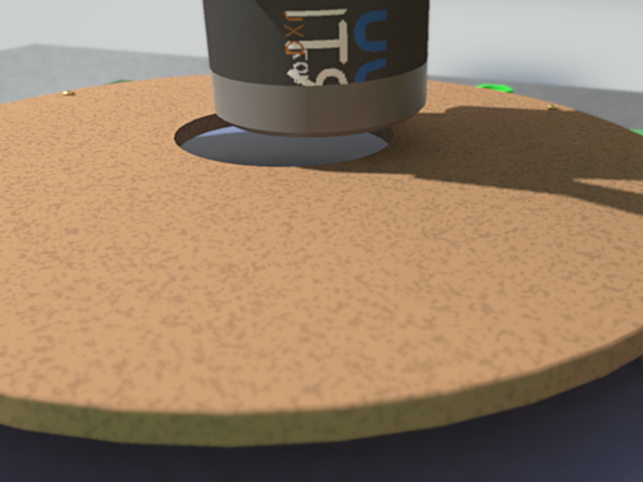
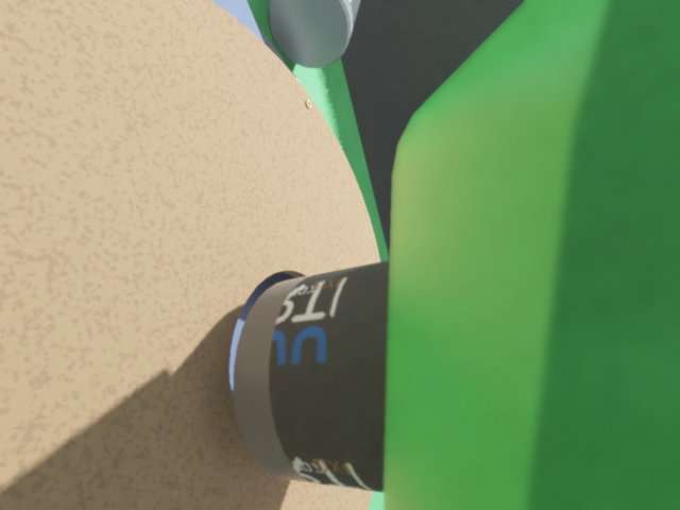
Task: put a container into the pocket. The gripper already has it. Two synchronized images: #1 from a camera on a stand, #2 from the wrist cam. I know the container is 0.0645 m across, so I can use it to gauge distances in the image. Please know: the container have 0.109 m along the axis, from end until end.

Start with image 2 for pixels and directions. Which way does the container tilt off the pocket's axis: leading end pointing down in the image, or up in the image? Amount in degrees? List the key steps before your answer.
Leading end at (297, 371)
30 mm back along its center line: (374, 367)
If it were straight, that would be at (375, 372)
The difference has a component of 4.9 px up in the image
At about 3.36 px/mm, that's 4.9 / 3.36 = 1.5 mm
Its rear end leans asin(1.5 / 30) = 3° that way, so its leading end points down in the image
Answer: down, 3°

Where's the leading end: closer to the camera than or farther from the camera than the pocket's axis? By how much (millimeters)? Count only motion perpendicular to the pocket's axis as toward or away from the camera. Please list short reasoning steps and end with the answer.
Image 2: leading end at (297, 371), pocket at (296, 356)
Image 1: leading end at (320, 106), pocket at (284, 132)
Let g be the gap along the axis, d the offset away from image 2's camera, and s the offset downward in image 2
s ≈ 5.1 mm
In image 2 it looks 0.5 mm out along the axis: 0.81 g + 0.59 d - 0.01 s = 0.5
In image 1 it looks 11.1 mm across the axis (right is positive): -0.54 d + 0.84 s = 11.1
Solving: g = 9.9 mm, d = -12.6 mm
Answer: closer, 12.6 mm
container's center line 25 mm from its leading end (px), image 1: (317, 22)
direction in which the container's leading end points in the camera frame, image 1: [0.04, 0.89, 0.45]
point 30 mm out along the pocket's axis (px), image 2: (363, 356)
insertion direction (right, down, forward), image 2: [-0.87, 0.14, 0.47]
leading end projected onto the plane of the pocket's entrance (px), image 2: (275, 370)
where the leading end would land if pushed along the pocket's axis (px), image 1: (320, 138)

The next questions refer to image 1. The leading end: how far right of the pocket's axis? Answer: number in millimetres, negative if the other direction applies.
11.3

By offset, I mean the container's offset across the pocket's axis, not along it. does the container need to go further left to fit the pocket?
yes
